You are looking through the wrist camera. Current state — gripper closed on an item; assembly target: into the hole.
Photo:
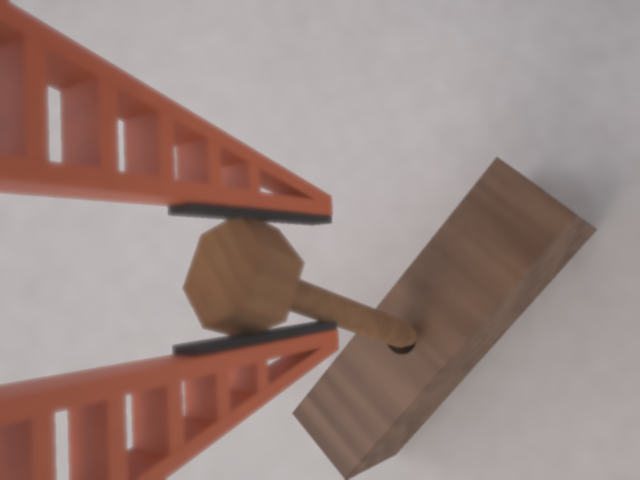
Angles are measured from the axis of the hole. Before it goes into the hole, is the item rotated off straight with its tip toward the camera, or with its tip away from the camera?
It's rotated with its tip toward the camera.

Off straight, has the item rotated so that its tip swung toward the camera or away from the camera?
Toward the camera

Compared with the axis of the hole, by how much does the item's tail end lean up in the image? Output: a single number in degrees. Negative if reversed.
15

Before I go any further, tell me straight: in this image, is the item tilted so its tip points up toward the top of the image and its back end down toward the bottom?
No

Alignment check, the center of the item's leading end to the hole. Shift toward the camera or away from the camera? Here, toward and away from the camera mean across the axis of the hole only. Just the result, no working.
away

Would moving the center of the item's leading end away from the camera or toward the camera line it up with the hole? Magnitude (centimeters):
away, 0.28 cm

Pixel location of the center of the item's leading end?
(409, 336)

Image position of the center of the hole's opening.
(400, 337)

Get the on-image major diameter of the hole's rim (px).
34 px

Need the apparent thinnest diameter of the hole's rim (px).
31 px

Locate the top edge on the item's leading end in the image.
(409, 328)

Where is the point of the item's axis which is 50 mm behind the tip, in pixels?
(274, 287)

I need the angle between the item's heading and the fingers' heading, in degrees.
18°

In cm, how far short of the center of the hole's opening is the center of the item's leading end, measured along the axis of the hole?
0.07 cm

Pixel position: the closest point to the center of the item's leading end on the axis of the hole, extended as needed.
(399, 337)

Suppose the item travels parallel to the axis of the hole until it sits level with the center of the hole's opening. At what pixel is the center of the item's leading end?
(410, 336)

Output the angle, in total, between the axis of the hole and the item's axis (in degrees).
16°
